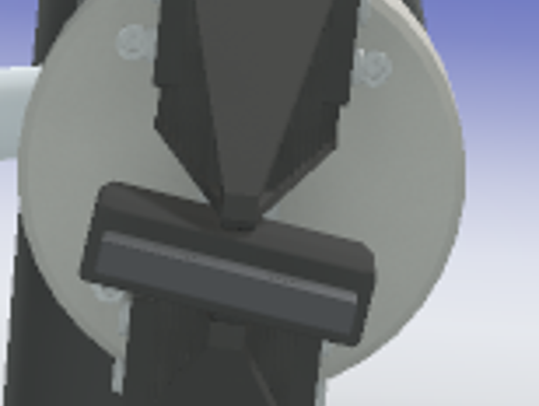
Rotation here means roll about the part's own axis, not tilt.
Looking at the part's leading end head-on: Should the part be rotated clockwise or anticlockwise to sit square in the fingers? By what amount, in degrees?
Anticlockwise, 8 deg
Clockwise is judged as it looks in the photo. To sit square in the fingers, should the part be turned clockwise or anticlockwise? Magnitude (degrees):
Anticlockwise, 8 deg
